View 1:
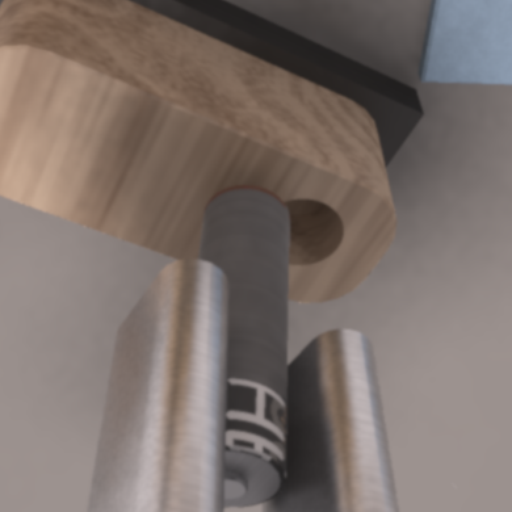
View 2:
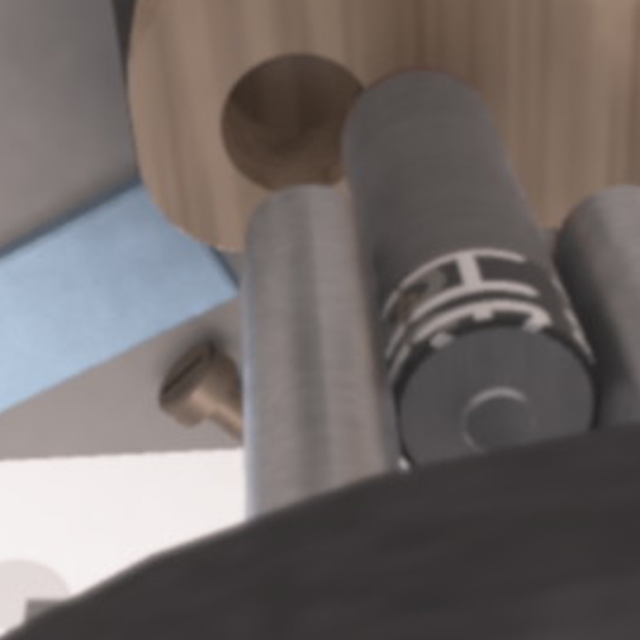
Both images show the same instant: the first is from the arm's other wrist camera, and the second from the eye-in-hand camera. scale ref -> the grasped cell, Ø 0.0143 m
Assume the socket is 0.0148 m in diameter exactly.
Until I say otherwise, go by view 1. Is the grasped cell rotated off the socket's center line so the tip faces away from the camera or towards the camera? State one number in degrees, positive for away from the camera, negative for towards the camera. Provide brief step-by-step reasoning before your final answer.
Tip at [246, 216]
50 mm back along its center line: [228, 480]
If it were straight, that would be at [247, 466]
The difference has a component of 14.5 px away from the camera
At about 4.87 px/mm, that's 14.5 / 4.87 = 3.0 mm
Its rear end leans asin(3.0 / 50) = 3° that way, so its tip points towards the camera
Answer: -3
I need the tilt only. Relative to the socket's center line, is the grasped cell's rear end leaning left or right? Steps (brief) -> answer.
Tip at [246, 216]
50 mm back along its center line: [228, 480]
If it were straight, that would be at [247, 466]
The difference has a component of 20.1 px left
At about 8.1 px/mm, that's 20.1 / 8.1 = 2.5 mm
Its rear end leans asin(2.5 / 50) = 3° that way, so its tip points right
Answer: left
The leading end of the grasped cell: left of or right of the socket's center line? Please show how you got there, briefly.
Tip at [246, 216], socket at [301, 233]
Gap along the axis ≈ 2.9 mm
Pushed straight in, it lands at [246, 206]
Its miss has a component of 53.5 px left
Scale that way ≈ 5.83 px/mm
Offset = 53.5 / 5.83 = 9.2 mm
Answer: left
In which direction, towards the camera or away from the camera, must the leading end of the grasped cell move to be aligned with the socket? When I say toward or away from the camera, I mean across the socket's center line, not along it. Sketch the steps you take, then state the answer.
View 1: tip at [246, 216], socket at [301, 233]
View 2: tip at [416, 138], socket at [297, 126]
Let g be the gap along the axis, d the offset away from view 1's camera, and s the offset to the right in view 1
s ≈ -9.2 mm
In view 1 it looks -3.5 mm out along the axis: 0.62 g + 0.78 d + 0.04 s = -3.5
In view 2 it looks 2.1 mm out along the axis: 0.43 g - 0.79 d + 0.45 s = 2.1
Solving: g = 2.9 mm, d = -6.3 mm
Answer: away
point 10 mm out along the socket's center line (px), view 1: [304, 271]
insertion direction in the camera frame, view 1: [0.00, -0.65, 0.76]
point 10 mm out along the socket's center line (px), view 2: [300, 173]
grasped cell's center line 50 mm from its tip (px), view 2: [495, 413]
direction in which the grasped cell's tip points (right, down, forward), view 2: [0.00, -0.53, 0.85]
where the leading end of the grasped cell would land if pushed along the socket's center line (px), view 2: [413, 125]
